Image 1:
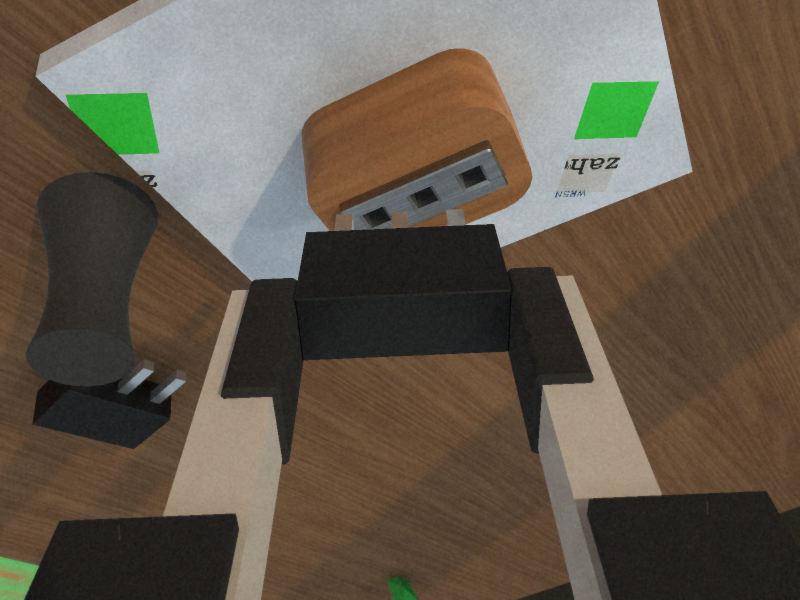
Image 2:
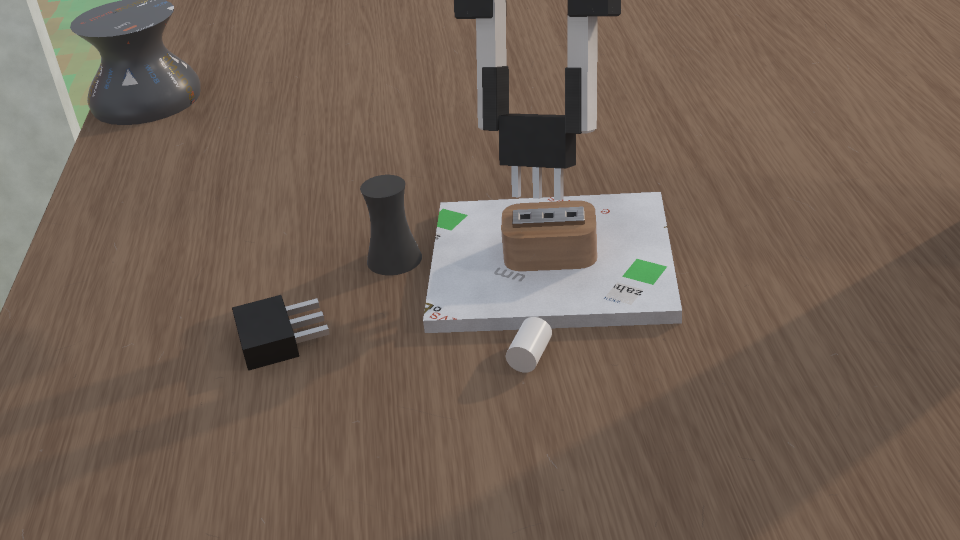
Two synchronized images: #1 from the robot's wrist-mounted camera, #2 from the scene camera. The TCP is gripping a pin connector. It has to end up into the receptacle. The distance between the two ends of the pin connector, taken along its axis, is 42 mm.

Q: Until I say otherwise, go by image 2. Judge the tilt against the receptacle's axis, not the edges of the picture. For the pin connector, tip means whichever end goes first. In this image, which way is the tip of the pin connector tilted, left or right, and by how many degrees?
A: Left, 3 degrees
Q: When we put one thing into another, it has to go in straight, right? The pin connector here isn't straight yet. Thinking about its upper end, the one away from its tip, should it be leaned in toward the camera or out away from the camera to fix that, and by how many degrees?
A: In toward the camera, 22 degrees.
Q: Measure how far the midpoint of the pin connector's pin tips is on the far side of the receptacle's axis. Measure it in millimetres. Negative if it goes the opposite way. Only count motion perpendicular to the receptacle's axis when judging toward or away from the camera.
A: 5.0
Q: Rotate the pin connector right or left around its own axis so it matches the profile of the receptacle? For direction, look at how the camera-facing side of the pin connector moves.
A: right
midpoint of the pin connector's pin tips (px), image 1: (399, 219)
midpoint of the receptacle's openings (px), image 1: (424, 199)
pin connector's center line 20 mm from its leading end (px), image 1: (401, 264)
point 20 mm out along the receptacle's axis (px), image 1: (439, 267)
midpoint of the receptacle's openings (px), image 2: (548, 214)
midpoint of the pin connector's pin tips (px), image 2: (537, 198)
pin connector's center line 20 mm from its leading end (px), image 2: (537, 159)
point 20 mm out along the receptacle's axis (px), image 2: (546, 180)
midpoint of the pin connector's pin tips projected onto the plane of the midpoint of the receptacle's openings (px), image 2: (538, 210)
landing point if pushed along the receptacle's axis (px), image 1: (395, 195)
